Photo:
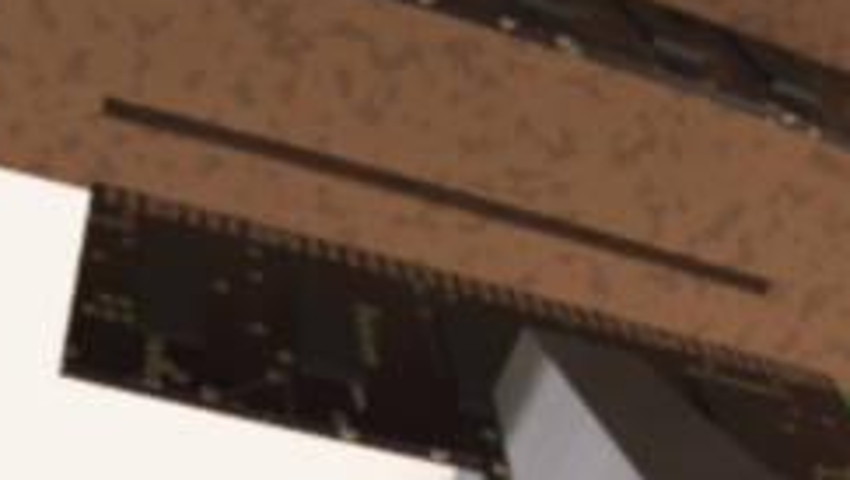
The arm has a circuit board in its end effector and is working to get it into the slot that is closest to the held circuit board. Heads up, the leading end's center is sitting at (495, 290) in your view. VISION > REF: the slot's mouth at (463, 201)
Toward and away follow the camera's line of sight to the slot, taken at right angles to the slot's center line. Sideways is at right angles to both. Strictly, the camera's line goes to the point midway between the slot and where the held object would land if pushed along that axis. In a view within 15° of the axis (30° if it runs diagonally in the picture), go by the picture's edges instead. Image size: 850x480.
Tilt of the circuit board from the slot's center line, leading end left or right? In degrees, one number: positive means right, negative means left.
0
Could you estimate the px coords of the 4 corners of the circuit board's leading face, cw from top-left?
(112, 184), (815, 369), (808, 381), (108, 198)
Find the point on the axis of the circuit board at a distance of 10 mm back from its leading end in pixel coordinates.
(513, 344)
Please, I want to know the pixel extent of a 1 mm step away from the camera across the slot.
7.7
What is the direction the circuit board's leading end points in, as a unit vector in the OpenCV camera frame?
[0.01, -0.51, 0.86]
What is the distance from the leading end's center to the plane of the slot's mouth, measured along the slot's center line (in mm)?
19.6
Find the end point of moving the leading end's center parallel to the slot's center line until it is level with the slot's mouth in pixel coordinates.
(463, 202)
